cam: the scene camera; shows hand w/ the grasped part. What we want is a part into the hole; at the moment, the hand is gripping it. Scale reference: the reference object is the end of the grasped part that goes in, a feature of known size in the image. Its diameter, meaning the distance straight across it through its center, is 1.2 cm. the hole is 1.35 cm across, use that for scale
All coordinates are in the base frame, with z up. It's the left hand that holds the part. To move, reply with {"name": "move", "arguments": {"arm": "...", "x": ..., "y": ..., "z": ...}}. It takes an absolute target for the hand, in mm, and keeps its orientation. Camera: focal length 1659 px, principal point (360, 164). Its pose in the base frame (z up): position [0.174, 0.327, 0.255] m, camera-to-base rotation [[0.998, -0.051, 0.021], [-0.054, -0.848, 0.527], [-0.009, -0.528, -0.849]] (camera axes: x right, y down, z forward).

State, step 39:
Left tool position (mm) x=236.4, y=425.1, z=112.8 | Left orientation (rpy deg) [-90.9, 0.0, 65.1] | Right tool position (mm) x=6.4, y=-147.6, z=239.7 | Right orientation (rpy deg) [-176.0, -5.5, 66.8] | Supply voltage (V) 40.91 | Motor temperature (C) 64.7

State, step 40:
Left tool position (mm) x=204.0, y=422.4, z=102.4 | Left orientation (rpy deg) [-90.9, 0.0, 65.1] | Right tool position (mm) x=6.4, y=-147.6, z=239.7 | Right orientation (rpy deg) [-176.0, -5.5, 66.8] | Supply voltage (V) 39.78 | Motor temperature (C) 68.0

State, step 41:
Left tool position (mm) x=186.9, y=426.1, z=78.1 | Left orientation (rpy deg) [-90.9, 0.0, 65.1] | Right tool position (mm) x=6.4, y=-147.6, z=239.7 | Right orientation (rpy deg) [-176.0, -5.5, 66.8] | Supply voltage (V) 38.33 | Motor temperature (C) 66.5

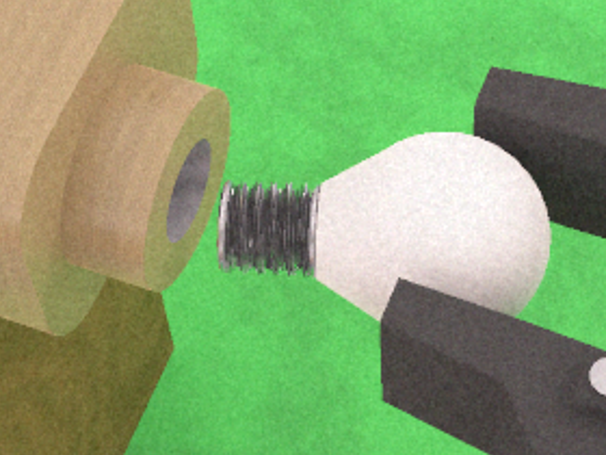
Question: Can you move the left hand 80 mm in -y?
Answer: {"name": "move", "arguments": {"arm": "left", "x": 186.9, "y": 346.1, "z": 78.1}}

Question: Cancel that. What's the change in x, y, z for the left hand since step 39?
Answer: x=-49.5, y=1.0, z=-34.7
